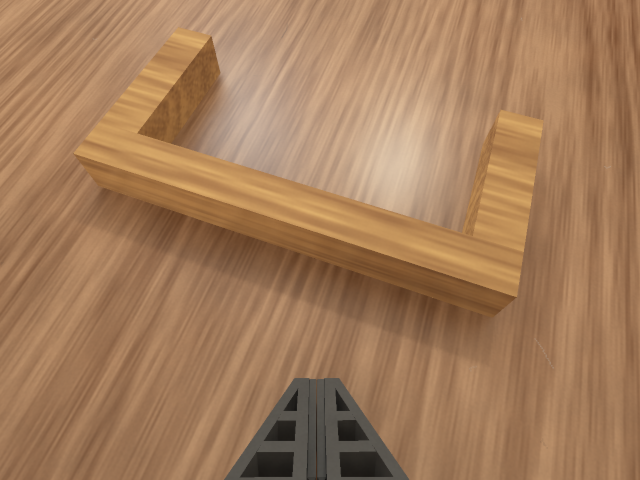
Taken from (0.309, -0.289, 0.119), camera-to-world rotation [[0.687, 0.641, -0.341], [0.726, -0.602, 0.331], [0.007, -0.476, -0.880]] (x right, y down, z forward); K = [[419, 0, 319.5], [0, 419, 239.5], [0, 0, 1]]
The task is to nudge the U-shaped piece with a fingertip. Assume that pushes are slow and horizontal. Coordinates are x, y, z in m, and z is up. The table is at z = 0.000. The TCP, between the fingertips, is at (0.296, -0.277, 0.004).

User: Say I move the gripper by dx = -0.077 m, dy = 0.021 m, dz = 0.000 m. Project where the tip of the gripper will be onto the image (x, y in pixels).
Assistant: (208, 171)

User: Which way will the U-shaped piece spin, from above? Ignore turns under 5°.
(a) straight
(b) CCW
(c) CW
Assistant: c

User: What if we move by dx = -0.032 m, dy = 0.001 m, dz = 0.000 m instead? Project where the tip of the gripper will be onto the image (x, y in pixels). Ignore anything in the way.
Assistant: (245, 301)
